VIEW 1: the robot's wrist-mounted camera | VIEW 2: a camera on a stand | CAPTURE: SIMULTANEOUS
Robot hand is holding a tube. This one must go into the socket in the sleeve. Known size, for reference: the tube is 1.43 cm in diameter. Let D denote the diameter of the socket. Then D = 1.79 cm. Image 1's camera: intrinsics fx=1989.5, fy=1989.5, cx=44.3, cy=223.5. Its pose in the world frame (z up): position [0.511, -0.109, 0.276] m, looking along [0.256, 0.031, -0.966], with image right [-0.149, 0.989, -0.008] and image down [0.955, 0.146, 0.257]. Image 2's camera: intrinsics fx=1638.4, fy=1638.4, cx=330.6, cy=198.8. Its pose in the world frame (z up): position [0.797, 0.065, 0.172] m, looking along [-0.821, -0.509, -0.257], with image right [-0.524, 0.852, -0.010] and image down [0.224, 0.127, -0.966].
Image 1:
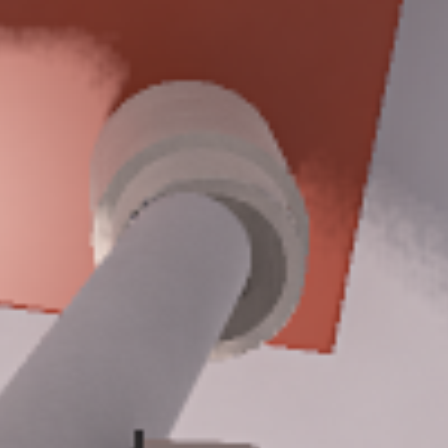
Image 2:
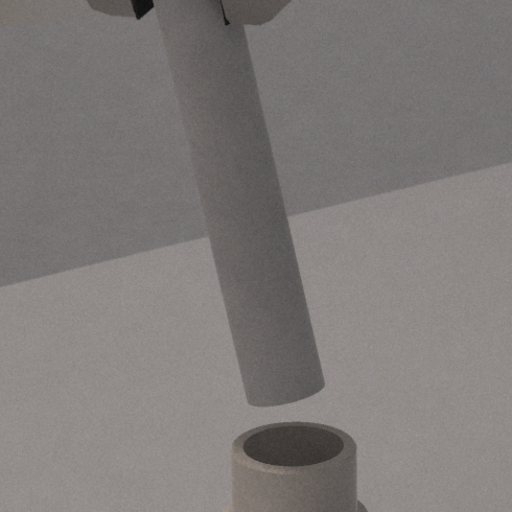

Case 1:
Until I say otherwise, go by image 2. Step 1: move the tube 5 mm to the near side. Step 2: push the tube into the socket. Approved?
No. Swing the tube's rear end 12° right and 6° to the near side, pivoting on its tip. Then make that move, and guide it straight in.
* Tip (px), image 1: (187, 255)
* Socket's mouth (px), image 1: (209, 269)
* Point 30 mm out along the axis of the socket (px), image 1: (230, 352)
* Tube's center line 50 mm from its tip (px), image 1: (93, 404)
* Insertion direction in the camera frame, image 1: [0.01, -0.26, 0.97]
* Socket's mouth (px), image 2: (293, 445)
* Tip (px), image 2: (286, 392)
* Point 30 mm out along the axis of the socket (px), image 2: (290, 284)
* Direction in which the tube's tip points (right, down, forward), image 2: [0.21, 0.96, 0.16]
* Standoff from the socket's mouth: 8 mm
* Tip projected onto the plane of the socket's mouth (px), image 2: (287, 434)
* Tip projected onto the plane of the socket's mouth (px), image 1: (183, 235)
